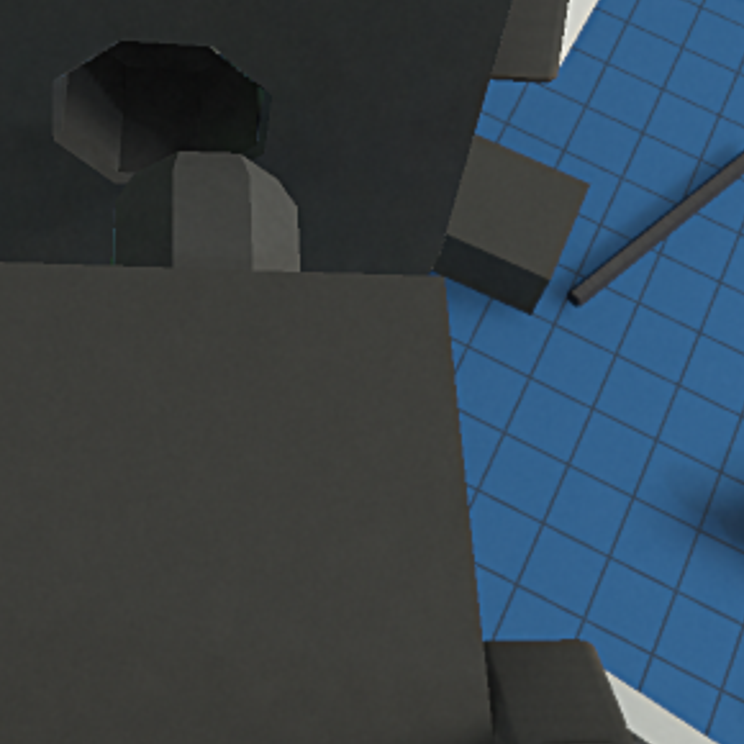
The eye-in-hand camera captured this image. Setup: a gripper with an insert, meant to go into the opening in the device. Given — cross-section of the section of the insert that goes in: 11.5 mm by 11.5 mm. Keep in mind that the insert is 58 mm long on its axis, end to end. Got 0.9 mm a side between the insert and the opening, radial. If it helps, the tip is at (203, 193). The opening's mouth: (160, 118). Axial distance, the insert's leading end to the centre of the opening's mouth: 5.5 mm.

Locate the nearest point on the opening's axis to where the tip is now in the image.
(156, 182)

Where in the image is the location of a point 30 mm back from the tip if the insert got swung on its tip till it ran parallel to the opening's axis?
(185, 628)

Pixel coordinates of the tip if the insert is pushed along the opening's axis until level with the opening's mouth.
(205, 129)

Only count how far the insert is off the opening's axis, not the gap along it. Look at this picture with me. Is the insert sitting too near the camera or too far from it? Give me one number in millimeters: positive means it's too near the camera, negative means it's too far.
-0.9 mm

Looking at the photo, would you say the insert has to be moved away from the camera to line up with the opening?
No

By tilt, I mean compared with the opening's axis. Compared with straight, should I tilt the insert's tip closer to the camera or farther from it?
Farther from the camera.

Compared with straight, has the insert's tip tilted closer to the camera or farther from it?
Closer to the camera.

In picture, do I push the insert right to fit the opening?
No

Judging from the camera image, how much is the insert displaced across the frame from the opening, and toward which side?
3.0 mm toward the right

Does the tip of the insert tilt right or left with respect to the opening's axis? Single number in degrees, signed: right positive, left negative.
-3

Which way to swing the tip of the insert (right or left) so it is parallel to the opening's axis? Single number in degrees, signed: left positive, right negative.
-3

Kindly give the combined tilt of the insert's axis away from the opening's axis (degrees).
5°
